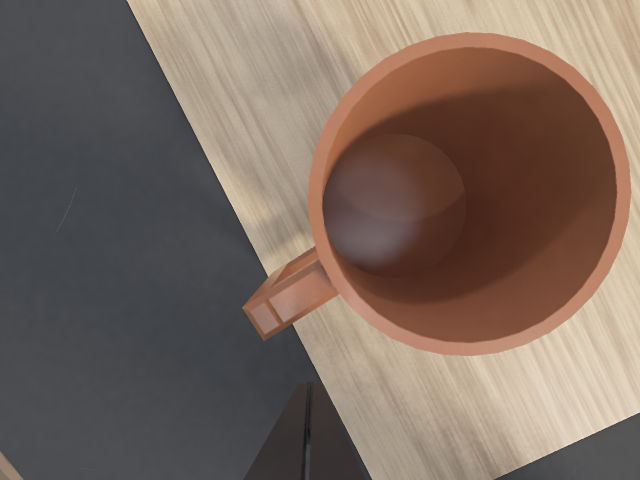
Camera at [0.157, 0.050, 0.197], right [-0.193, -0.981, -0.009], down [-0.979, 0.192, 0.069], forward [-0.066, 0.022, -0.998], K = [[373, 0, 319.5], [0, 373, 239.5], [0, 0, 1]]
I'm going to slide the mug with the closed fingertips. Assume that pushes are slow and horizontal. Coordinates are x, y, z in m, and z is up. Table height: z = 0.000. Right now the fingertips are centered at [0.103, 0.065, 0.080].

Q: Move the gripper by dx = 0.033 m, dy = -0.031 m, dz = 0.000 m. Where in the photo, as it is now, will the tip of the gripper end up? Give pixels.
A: [386, 273]

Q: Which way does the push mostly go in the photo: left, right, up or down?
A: up

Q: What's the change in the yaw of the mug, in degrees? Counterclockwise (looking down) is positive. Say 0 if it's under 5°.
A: 0

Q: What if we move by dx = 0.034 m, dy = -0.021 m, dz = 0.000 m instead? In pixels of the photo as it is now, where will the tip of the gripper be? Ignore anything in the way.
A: [356, 275]

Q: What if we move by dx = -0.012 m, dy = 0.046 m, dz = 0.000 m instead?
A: [181, 449]

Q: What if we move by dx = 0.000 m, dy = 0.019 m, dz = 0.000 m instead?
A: [252, 399]

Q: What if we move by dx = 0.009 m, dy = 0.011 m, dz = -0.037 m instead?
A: [283, 332]
